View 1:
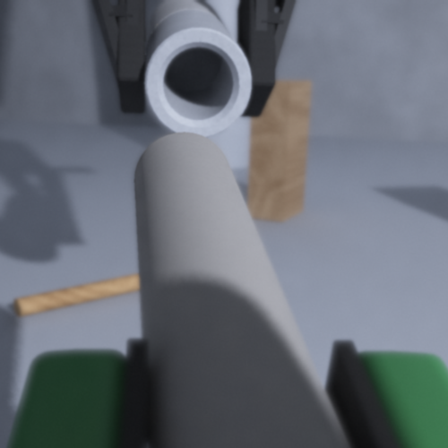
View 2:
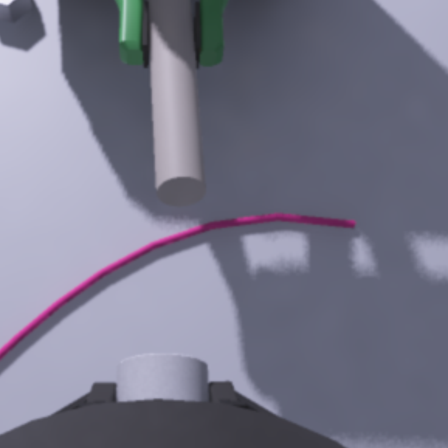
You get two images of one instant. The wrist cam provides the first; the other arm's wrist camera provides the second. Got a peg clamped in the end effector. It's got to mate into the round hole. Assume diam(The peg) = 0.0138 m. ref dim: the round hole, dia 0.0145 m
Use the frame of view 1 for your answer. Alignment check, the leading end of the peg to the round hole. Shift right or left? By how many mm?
Right, 5.5 mm
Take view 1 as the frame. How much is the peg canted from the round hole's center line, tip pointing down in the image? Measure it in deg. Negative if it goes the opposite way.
-0.4
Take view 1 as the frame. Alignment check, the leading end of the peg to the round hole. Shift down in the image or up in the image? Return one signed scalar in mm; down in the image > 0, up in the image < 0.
-1.5
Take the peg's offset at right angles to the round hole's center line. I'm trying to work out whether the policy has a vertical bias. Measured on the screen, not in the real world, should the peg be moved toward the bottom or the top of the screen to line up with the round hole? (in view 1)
Top
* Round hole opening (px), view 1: [198, 86]
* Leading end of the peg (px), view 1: [182, 180]
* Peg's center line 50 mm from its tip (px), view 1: [236, 416]
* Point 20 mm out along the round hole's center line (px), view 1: [205, 111]
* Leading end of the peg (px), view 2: [181, 192]
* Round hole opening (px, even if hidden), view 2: [162, 366]
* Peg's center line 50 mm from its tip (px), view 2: [172, 52]
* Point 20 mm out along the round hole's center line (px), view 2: [162, 290]
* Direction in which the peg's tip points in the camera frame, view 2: [0.05, 0.95, -0.31]
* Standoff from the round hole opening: 50.4 mm
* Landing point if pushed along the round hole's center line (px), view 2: [184, 368]
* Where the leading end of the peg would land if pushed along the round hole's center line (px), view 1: [172, 94]
